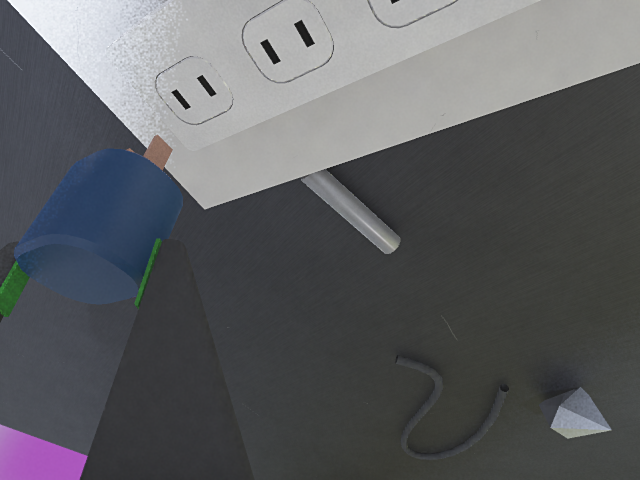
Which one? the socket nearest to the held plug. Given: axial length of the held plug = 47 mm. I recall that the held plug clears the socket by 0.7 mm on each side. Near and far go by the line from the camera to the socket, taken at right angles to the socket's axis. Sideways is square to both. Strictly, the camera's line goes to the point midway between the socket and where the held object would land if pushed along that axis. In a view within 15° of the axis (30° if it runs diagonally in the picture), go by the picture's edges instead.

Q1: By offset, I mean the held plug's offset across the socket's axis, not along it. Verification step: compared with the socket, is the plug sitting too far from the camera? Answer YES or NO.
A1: YES

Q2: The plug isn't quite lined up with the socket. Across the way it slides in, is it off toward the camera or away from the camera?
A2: away

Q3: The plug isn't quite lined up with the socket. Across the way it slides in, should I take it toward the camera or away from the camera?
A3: toward

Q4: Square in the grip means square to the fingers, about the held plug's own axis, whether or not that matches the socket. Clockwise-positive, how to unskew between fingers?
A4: +27°

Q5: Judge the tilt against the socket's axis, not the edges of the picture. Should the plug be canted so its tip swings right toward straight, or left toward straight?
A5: Right
